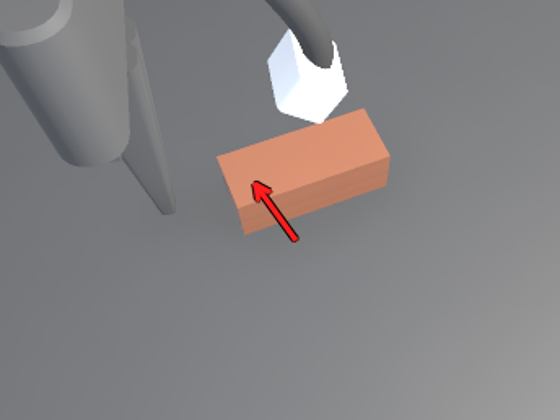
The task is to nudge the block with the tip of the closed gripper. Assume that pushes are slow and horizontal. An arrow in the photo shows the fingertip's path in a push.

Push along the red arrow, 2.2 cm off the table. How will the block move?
It slides, and turns clockwise by about 20° (seen from above).
